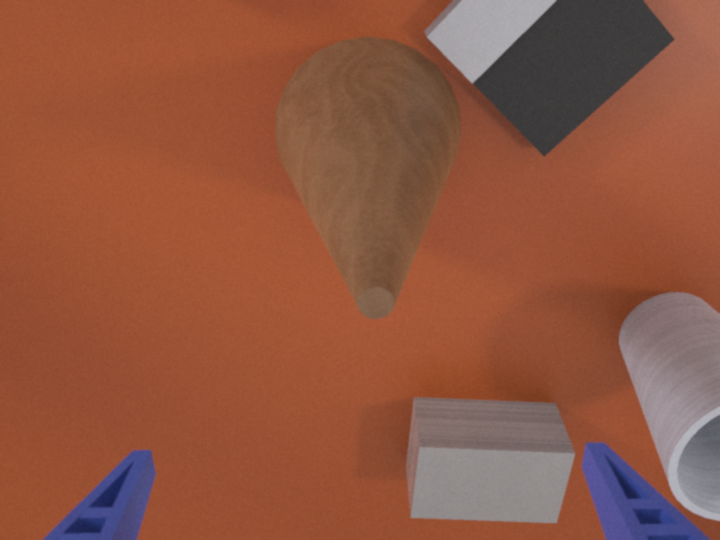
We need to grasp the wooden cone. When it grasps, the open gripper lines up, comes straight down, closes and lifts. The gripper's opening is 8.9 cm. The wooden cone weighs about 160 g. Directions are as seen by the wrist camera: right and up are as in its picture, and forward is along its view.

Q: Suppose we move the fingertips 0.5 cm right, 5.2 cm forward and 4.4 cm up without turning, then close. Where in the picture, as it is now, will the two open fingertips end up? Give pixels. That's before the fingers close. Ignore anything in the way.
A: (224, 253) and (541, 248)

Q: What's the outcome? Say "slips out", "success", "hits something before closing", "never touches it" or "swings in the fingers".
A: success

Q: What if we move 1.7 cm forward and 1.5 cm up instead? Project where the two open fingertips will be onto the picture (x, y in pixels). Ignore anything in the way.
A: (175, 375) and (560, 368)

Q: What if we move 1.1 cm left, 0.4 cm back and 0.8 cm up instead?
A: (92, 426) and (536, 419)
